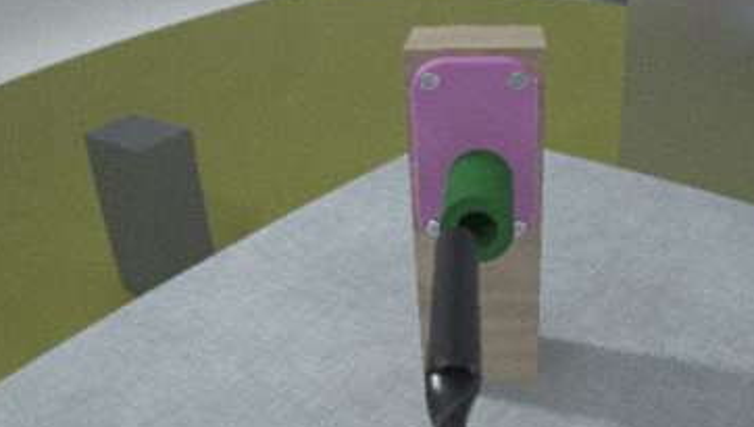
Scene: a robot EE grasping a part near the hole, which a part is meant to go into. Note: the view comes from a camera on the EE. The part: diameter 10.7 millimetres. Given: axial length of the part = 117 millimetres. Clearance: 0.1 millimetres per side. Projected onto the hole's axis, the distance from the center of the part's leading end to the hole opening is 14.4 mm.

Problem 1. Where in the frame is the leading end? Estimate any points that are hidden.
(456, 245)
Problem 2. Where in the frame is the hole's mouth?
(476, 230)
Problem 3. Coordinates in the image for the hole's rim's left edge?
(455, 228)
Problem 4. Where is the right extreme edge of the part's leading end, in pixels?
(474, 246)
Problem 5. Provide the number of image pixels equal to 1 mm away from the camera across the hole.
3.4
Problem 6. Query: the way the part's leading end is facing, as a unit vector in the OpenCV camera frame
[-0.04, -0.55, 0.84]
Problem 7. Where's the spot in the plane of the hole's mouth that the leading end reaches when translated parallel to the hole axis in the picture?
(459, 217)
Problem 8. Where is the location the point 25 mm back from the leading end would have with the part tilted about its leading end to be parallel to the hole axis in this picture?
(450, 301)
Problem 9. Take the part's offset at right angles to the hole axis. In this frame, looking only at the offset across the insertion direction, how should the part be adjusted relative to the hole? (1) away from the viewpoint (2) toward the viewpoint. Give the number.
1
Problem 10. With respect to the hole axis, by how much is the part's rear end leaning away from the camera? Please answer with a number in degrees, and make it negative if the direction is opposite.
-0.4
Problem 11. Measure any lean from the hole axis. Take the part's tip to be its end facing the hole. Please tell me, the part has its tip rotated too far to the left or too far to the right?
Too far to the left.
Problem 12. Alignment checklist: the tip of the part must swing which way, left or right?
right
